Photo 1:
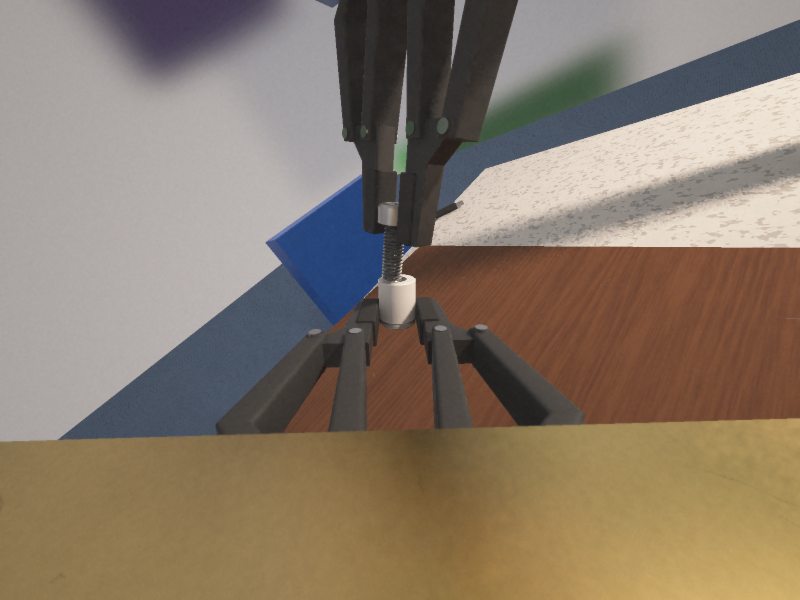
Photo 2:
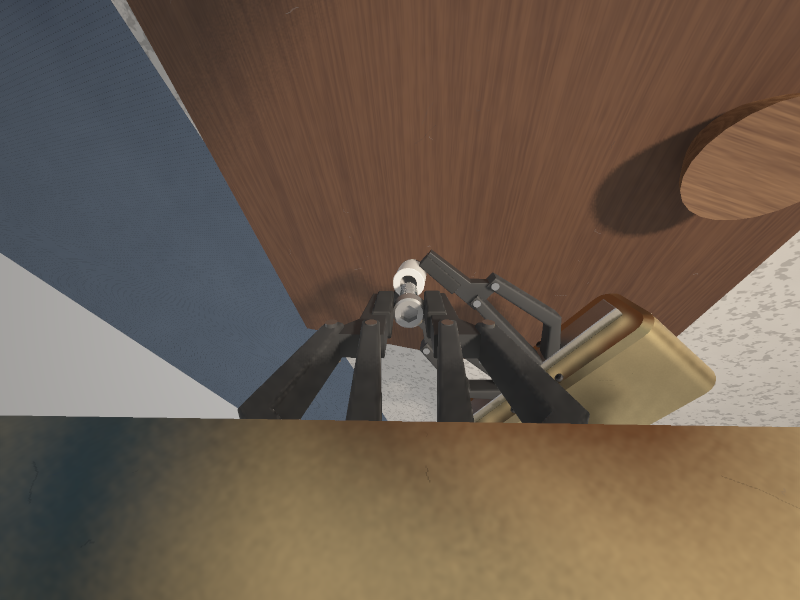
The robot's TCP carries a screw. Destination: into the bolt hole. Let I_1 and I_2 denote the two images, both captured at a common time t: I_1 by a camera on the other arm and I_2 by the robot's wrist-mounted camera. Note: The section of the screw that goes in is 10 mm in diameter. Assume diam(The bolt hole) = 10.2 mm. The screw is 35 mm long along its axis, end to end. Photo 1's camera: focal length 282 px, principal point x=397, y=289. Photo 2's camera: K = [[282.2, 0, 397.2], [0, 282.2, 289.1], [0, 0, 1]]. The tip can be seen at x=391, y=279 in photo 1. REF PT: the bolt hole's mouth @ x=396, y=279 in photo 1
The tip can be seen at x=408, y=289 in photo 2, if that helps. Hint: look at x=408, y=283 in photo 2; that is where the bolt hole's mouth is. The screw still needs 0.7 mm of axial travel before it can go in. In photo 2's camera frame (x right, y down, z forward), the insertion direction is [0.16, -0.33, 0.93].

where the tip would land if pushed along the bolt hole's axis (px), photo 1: x=391, y=280

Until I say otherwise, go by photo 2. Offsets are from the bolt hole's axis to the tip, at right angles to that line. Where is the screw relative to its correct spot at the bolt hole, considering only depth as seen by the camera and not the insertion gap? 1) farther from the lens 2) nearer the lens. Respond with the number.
1

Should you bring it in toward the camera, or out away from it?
In toward the camera
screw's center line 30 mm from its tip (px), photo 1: x=395, y=216
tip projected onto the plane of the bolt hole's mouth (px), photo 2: x=409, y=289

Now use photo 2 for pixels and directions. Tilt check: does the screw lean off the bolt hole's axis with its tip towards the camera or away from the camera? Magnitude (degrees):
away, 3°

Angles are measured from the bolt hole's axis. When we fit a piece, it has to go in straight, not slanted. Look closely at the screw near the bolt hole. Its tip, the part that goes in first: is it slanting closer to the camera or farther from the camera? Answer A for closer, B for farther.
B
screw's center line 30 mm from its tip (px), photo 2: x=408, y=309
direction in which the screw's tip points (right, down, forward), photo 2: [0.04, -0.32, 0.95]

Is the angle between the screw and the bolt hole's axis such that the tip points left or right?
left

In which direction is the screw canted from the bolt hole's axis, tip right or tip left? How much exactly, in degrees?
left, 6°

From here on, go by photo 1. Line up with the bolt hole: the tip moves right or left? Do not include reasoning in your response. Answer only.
right

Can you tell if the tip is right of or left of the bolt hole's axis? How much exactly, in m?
left, 0.0026 m

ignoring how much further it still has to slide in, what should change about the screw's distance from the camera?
make it farther

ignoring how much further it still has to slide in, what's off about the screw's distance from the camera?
it's too close
